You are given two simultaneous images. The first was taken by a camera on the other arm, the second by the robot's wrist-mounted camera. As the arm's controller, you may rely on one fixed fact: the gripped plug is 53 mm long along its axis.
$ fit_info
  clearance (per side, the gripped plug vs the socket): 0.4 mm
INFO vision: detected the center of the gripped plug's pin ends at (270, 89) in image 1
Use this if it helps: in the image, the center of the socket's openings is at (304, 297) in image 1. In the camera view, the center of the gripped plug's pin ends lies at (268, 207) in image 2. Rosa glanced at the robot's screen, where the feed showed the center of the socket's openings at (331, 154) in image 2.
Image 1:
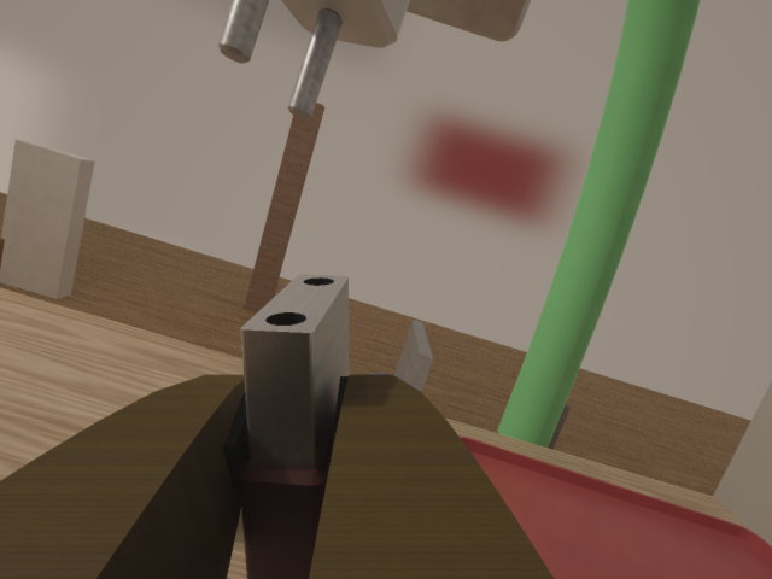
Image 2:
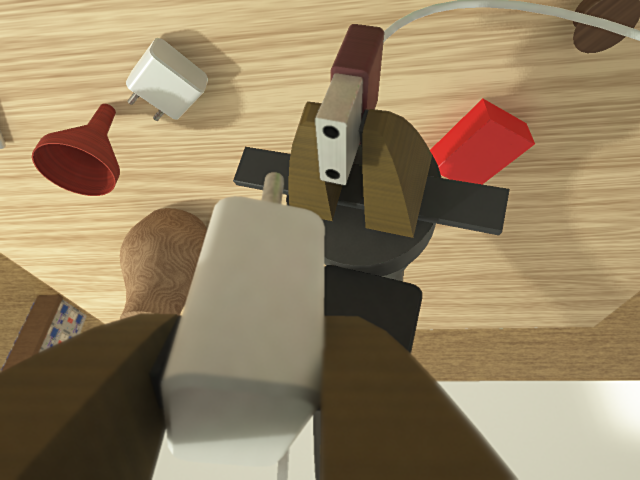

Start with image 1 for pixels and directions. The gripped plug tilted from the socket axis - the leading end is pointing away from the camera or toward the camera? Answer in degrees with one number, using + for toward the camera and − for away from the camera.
9
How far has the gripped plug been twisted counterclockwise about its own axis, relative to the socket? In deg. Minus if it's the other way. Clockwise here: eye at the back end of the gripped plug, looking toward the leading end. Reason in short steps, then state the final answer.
Across its leading end, its midline runs from (259, 86) to (281, 92)
Matched to the socket, that would run from (257, 85) to (282, 93)
So it's rolled about 16° clockwise
=> -16
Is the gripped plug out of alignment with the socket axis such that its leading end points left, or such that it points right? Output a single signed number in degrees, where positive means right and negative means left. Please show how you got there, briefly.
Leading end at (270, 89)
10 mm back along its center line: (290, 27)
If it were straight, that would be at (266, 17)
The difference has a component of 22.9 px right
At about 6.76 px/mm, that's 22.9 / 6.76 = 3.4 mm
Its back end leans asin(3.4 / 10) = 20° that way, so its leading end points left
=> -20
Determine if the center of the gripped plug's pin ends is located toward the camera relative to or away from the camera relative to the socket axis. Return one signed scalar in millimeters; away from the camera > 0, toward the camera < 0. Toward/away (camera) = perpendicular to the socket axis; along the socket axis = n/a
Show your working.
Image 1: leading end at (270, 89), socket at (304, 297)
Image 2: leading end at (268, 207), socket at (331, 154)
Let g be the gap along the axis, d the offset away from image 1's camera, and s the offset to the right in image 1
s ≈ -4.0 mm
In image 1 it looks 32.6 mm out along the axis: 0.96 g + 0.29 d + 0.01 s = 32.6
In image 2 it looks 17.7 mm out along the axis: 0.78 g - 0.54 d - 0.33 s = 17.7
Solving: g = 30.1 mm, d = 13.1 mm
=> 13.1
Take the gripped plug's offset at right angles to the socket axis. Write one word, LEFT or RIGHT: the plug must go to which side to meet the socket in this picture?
RIGHT
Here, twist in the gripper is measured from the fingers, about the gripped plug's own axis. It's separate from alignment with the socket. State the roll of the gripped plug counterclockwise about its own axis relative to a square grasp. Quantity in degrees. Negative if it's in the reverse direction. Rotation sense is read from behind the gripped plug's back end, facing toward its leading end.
-14
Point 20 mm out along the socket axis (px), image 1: (300, 157)
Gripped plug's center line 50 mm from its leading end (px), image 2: (236, 416)
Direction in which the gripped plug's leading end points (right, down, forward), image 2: [0.01, -0.73, 0.68]
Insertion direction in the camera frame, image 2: [0.29, -0.84, 0.45]
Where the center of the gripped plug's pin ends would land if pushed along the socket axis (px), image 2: (305, 122)
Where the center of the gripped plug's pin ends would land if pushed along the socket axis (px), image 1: (278, 277)
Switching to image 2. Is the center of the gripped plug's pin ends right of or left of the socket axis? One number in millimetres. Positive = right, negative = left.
-10.7
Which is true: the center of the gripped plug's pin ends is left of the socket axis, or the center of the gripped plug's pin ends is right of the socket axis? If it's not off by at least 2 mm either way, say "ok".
Left
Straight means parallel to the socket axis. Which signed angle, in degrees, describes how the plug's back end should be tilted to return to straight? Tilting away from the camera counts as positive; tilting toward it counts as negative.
+19°
